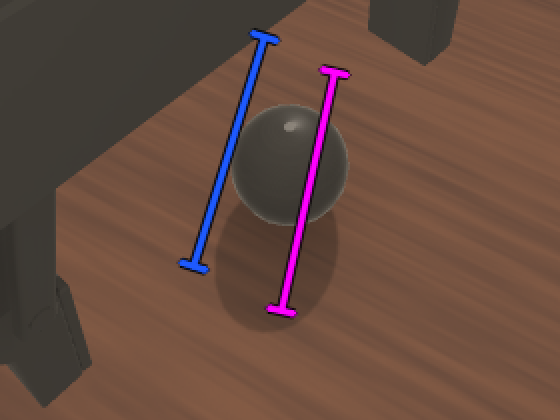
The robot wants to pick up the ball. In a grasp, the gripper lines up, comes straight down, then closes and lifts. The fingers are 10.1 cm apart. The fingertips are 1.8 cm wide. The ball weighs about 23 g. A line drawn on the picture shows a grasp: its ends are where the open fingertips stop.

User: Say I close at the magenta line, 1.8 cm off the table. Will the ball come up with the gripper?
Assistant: Yes
